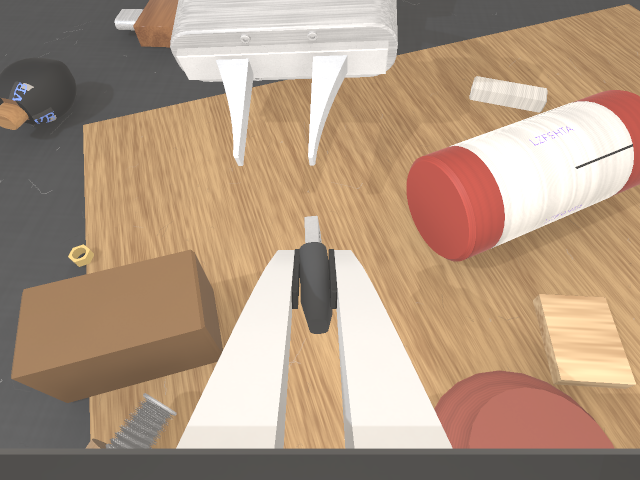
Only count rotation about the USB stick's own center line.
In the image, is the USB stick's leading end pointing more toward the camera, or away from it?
away
